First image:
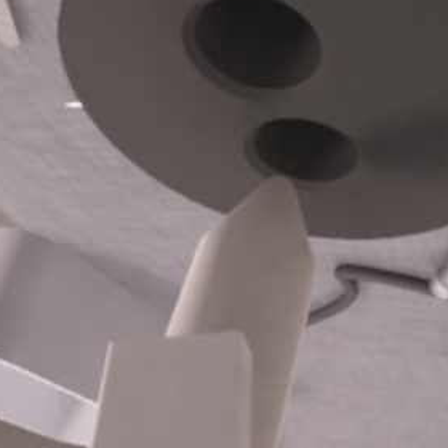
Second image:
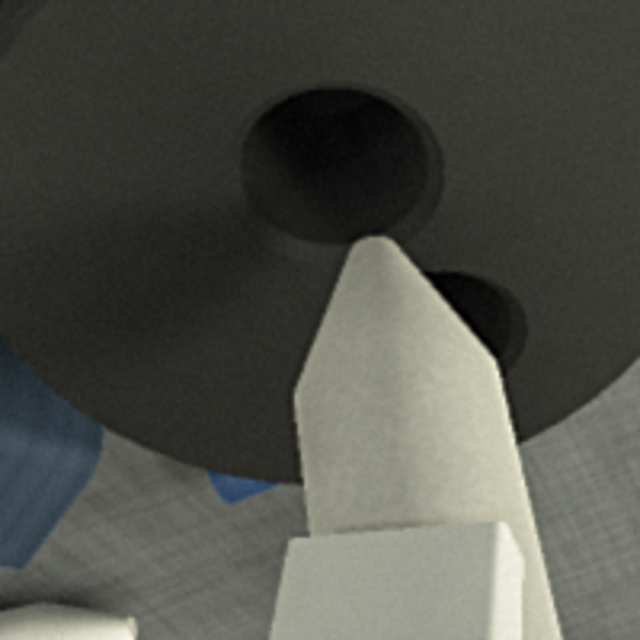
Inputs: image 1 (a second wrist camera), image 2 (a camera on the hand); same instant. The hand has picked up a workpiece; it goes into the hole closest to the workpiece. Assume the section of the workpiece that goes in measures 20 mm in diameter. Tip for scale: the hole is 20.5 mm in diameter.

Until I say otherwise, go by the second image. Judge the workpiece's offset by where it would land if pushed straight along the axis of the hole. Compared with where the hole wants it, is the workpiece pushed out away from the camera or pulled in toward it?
Pushed out
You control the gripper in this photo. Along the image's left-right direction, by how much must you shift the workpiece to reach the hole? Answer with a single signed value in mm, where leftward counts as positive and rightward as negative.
+3 mm
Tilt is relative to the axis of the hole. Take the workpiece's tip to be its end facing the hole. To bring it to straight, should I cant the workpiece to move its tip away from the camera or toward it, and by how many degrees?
Tip away from the camera, 11°
